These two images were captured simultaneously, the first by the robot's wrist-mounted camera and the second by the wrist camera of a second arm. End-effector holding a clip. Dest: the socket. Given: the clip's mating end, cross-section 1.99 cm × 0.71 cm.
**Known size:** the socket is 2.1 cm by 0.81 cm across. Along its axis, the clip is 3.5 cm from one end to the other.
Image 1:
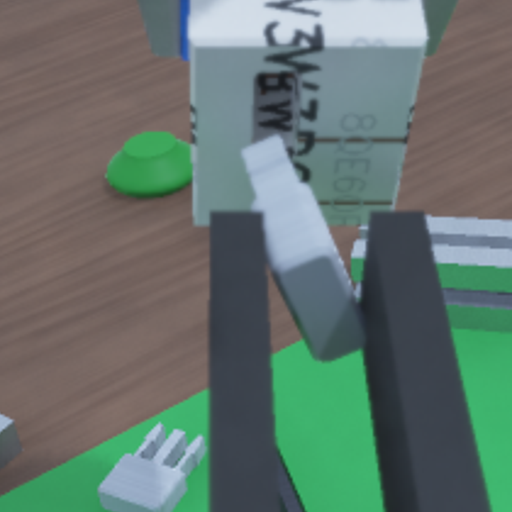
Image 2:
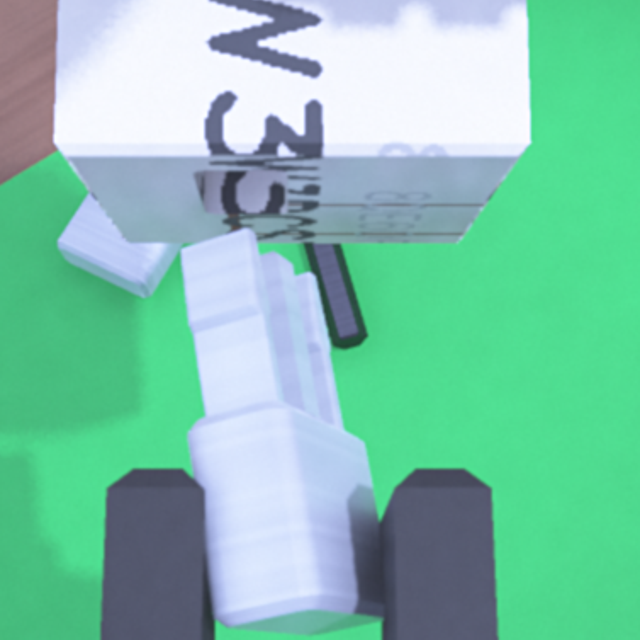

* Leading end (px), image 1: (276, 179)
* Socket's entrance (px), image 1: (276, 117)
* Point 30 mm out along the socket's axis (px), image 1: (282, 253)
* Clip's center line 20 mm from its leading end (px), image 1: (302, 250)
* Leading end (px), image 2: (250, 263)
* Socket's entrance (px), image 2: (243, 194)
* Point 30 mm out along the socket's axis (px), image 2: (241, 526)
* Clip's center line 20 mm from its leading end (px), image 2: (284, 462)
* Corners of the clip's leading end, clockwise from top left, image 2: (178, 249), (247, 228), (316, 276), (253, 295)
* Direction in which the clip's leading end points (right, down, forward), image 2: [-0.17, -0.92, 0.35]
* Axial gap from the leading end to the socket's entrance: 5 mm
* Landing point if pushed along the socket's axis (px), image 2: (251, 214)
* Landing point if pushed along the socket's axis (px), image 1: (275, 159)
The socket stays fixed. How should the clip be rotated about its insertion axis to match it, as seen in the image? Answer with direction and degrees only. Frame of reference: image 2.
clockwise 21 degrees
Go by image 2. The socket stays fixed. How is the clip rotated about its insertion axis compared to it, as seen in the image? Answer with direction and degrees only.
counterclockwise 21 degrees
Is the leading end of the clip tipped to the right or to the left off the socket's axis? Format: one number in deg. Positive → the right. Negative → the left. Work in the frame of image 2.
-9
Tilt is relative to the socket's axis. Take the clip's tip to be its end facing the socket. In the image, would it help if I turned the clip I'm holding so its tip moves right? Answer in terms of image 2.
Yes
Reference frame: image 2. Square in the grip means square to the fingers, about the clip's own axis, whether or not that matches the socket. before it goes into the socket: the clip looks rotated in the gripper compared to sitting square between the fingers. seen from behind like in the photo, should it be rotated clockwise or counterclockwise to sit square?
clockwise
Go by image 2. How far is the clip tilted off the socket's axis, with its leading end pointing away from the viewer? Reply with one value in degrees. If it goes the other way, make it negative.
12
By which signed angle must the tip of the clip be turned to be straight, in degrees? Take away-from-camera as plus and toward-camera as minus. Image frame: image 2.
-12°
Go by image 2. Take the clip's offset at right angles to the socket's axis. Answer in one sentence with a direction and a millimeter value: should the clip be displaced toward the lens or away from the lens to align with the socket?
It should be displaced 10 mm toward the lens.
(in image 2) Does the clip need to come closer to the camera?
Yes.
